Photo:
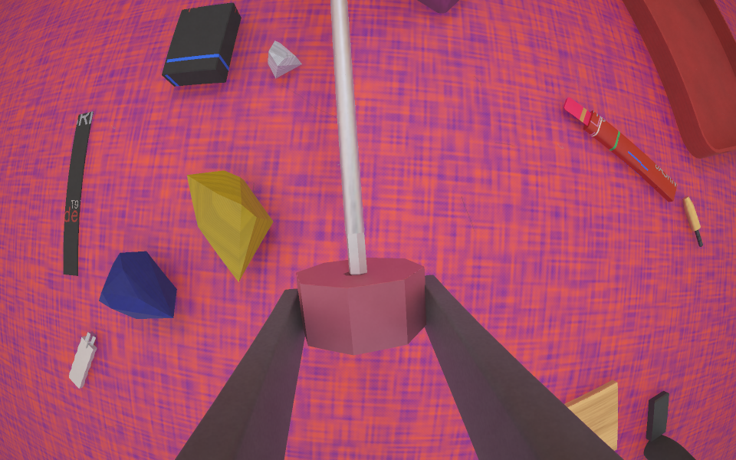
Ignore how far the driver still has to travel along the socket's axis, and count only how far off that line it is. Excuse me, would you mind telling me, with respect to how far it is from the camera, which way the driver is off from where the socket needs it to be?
Too near the camera
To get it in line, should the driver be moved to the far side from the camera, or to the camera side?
To the far side from the camera, 2 mm.
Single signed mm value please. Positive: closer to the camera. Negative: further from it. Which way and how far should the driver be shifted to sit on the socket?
-2
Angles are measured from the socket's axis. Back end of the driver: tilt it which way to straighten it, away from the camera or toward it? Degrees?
Toward the camera, 3°
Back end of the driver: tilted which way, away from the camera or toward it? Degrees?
Away from the camera, 3°
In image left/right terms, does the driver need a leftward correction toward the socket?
Yes
